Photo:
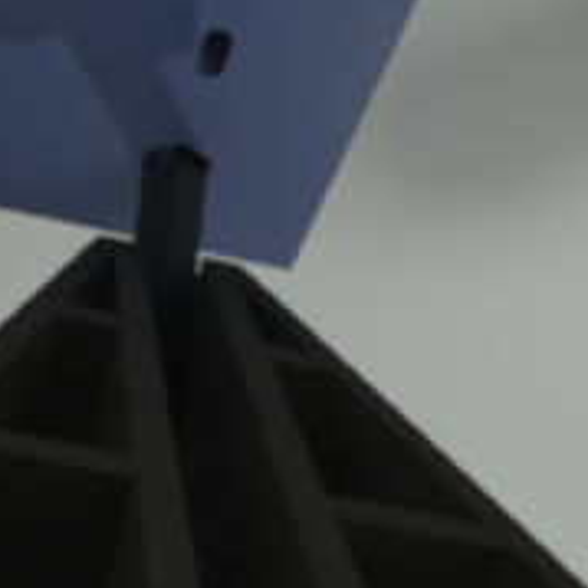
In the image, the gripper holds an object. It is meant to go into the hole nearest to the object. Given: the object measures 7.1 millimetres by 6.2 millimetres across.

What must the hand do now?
It's lined up and straight, so slide it straight in.
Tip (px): (173, 177)
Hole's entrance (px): (175, 167)
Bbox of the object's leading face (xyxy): [146, 158, 201, 195]
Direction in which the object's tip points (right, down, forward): [0.10, -0.81, 0.57]
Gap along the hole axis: 1 mm
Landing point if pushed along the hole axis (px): (175, 167)
